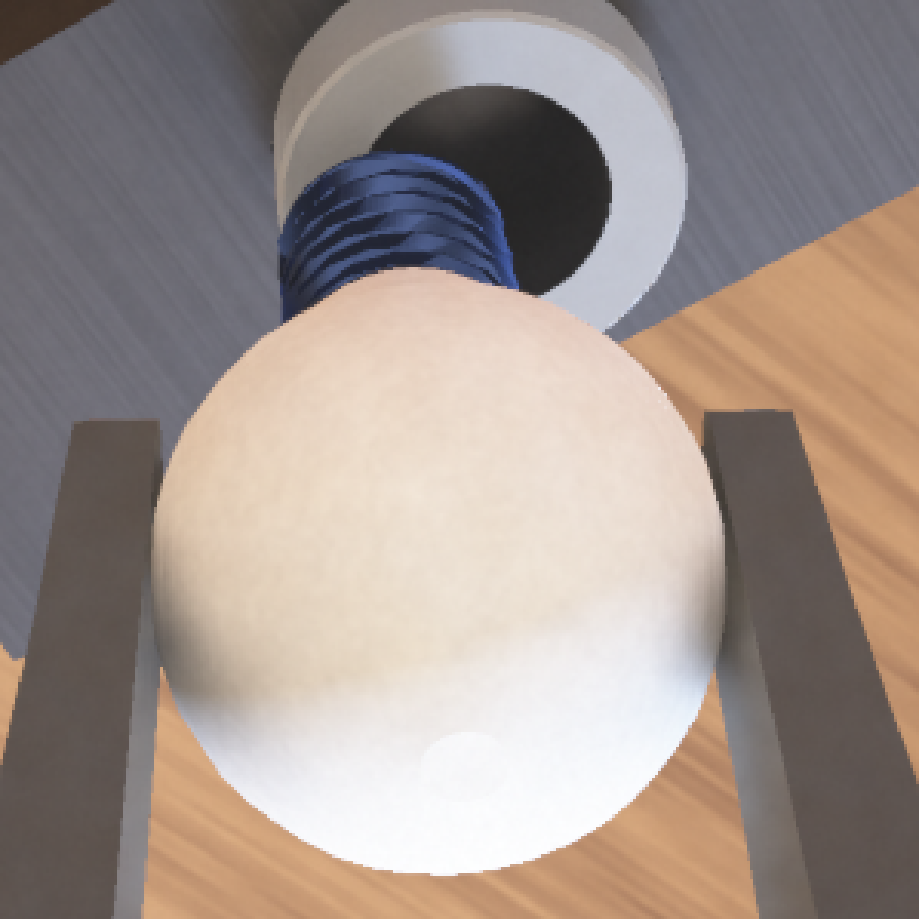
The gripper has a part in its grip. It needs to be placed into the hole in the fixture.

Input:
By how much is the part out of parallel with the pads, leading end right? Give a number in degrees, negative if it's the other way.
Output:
-3

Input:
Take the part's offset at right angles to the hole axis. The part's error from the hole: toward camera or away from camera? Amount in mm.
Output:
Away from camera, 0.8 mm.

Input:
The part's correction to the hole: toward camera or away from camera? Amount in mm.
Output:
Toward camera, 0.8 mm.

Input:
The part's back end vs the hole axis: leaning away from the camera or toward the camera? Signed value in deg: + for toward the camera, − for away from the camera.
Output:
-1

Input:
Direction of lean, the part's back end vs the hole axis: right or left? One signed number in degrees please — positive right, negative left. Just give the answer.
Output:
0

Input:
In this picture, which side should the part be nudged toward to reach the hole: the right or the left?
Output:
It should be nudged toward the right.

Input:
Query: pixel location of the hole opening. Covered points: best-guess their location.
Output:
(483, 199)

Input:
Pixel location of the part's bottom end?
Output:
(391, 245)

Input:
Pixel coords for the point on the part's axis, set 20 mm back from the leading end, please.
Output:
(418, 440)

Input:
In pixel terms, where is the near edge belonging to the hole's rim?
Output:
(466, 86)

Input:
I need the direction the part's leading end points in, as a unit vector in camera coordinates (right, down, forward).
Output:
[-0.07, -0.42, 0.91]

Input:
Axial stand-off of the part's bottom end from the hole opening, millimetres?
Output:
2.2 mm

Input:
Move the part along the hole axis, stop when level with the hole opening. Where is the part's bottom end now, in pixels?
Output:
(388, 226)

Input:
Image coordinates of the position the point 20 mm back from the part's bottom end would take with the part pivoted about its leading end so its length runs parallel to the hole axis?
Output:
(415, 437)
